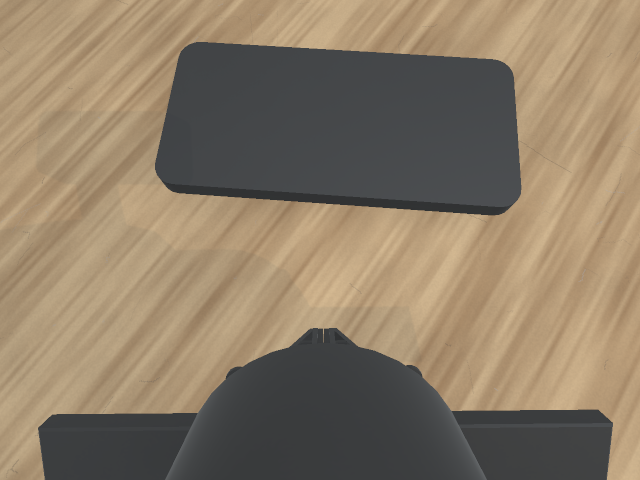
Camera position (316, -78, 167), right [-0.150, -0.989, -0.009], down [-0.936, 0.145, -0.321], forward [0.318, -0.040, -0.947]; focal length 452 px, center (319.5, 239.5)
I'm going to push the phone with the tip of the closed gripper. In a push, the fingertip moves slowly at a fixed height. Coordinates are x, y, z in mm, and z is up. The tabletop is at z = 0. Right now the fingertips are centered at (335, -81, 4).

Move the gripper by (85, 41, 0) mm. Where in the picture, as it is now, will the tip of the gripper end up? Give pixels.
(194, 143)

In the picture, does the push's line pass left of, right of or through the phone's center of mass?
Left of it

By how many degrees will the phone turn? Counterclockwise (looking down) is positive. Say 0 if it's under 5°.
-15
